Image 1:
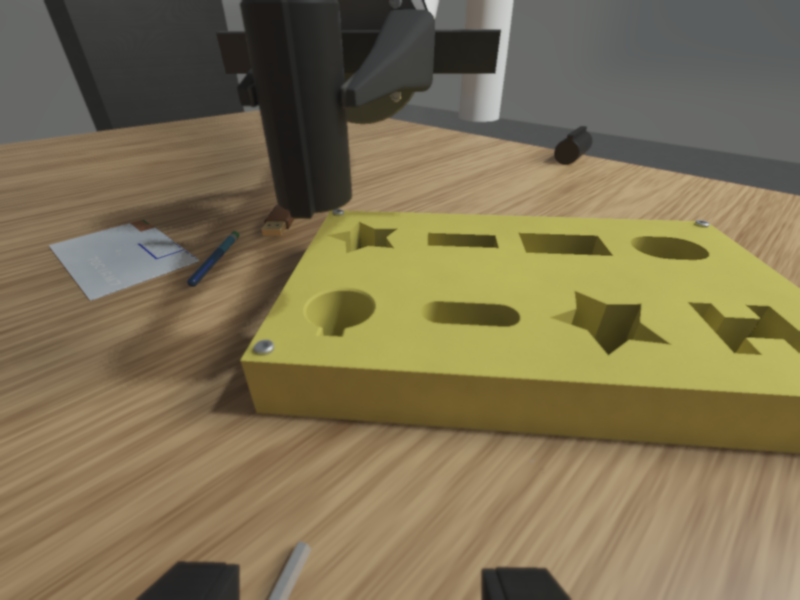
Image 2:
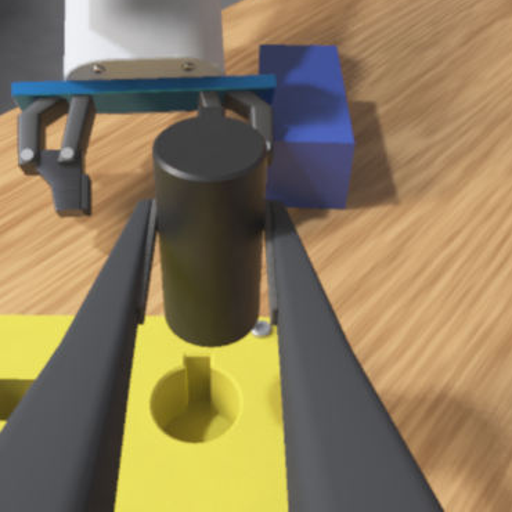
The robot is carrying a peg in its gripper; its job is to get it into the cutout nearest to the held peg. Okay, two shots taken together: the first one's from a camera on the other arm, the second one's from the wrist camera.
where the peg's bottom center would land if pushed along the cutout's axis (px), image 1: [328, 303]

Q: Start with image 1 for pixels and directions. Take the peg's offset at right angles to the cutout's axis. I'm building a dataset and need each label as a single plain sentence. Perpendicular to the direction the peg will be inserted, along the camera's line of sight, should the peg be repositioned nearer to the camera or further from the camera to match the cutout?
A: It should be repositioned nearer to the camera.

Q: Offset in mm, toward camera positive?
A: -3 mm
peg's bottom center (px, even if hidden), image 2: [211, 311]
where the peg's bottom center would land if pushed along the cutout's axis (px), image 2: [213, 406]

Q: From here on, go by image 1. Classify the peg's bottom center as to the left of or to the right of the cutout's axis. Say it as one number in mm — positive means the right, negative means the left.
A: -4

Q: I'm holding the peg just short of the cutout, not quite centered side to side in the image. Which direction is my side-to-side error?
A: Leftward.

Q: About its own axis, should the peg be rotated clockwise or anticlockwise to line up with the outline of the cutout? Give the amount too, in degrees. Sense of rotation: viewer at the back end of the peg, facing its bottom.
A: 0°
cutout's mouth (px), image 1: [339, 306]
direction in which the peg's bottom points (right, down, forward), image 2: [0.00, 0.80, 0.60]

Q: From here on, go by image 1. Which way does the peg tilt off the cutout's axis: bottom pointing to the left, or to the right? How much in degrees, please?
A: 0°

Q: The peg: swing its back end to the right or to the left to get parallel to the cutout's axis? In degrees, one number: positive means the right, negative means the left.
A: 0
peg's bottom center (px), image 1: [315, 199]
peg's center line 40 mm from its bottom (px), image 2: [210, 180]
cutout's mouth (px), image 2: [196, 401]
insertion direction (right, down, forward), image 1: [0.01, 0.82, 0.57]
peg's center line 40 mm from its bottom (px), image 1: [295, 45]
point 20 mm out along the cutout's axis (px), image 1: [334, 258]
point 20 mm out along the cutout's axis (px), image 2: [194, 356]
